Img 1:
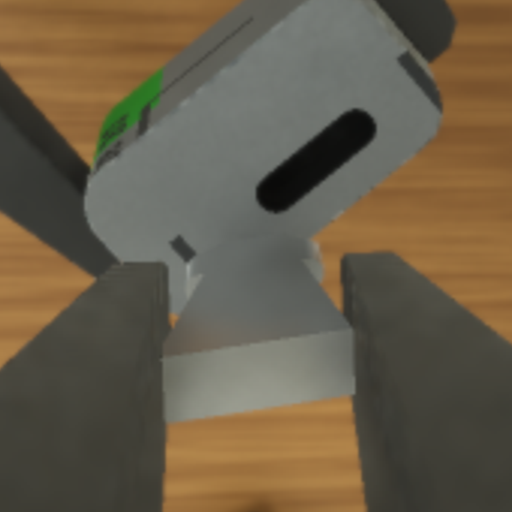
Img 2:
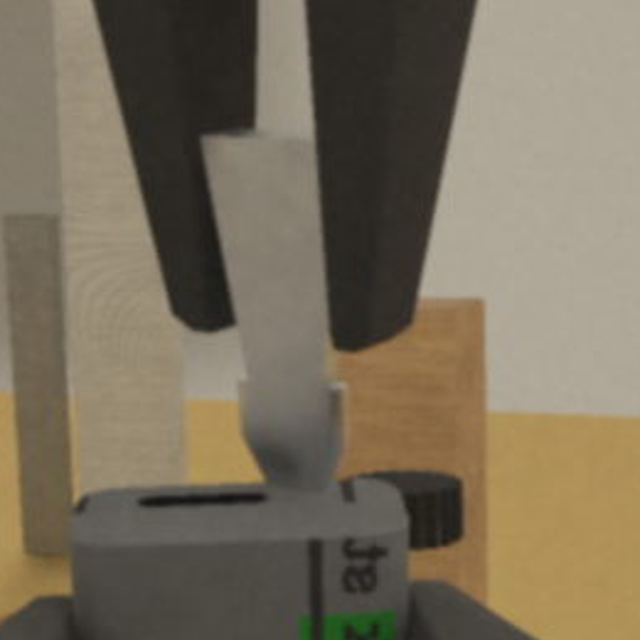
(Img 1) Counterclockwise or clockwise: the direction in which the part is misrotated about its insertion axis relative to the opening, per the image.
clockwise

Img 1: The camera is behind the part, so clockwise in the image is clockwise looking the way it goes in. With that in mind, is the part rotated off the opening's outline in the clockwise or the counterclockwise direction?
It's rotated off in the clockwise direction.

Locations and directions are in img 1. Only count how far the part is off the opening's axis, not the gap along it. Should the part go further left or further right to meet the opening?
right

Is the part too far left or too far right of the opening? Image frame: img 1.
left

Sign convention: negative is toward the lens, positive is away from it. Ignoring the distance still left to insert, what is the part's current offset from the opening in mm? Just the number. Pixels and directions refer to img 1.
8

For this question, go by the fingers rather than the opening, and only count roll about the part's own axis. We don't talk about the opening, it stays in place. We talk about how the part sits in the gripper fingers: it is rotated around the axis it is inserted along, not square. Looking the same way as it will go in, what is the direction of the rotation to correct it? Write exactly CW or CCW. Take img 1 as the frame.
CW

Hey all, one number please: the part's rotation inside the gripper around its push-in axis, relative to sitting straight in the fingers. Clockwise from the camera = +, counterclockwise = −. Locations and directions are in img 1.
-7°
